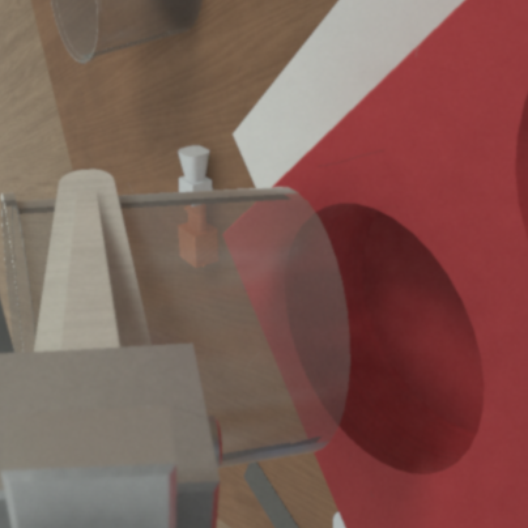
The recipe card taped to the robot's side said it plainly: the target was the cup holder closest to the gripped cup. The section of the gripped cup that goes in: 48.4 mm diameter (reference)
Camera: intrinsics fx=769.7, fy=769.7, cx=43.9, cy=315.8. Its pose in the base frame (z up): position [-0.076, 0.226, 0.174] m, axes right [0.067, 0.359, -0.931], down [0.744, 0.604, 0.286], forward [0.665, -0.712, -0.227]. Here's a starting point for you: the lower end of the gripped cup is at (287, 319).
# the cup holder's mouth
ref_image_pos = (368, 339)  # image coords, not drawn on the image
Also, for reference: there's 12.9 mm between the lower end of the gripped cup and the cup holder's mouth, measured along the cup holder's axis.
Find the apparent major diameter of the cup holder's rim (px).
288 px
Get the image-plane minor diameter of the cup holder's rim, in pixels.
172 px
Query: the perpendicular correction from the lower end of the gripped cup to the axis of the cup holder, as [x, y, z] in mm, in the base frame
[3.8, 7.5, 0.0]
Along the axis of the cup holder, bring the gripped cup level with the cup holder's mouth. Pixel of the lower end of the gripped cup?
(346, 300)
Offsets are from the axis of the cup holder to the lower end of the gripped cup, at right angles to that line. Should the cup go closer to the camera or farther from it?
Closer
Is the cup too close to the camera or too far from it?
Too far
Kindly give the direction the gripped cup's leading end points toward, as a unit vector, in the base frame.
[0.03, 0.24, -0.97]
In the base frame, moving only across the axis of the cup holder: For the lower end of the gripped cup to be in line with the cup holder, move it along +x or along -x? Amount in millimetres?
+x, 4 mm
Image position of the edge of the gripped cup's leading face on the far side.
(247, 340)
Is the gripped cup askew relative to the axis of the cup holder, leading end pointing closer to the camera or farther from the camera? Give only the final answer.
Closer
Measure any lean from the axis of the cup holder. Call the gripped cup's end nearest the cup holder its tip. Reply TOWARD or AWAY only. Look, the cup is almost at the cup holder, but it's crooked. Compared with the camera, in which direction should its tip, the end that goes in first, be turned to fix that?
AWAY
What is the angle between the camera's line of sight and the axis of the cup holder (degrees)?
56°
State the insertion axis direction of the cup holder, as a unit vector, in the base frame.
[0.00, 0.00, -1.00]
